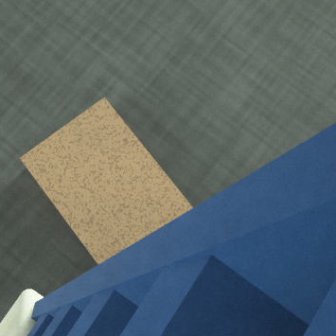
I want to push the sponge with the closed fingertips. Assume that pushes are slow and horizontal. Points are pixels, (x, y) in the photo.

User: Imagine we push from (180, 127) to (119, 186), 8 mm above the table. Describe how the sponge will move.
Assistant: It slides along with almost no turn.
